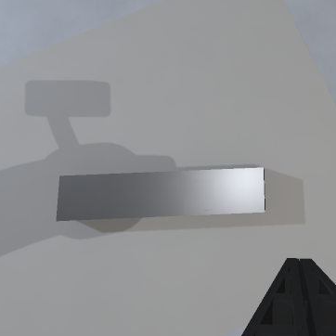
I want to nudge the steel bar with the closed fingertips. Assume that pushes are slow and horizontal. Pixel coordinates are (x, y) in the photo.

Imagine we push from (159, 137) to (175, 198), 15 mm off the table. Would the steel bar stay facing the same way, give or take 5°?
No.
